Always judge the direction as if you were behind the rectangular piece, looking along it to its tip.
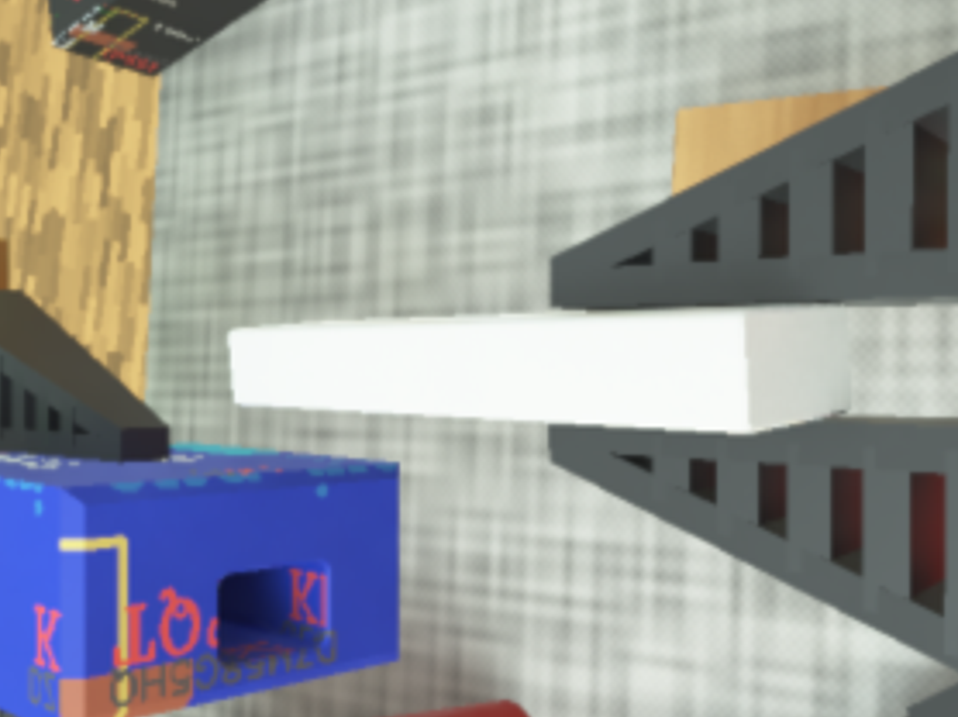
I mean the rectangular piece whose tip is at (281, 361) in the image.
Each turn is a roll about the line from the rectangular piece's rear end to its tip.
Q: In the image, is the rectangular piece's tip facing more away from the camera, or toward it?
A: Away
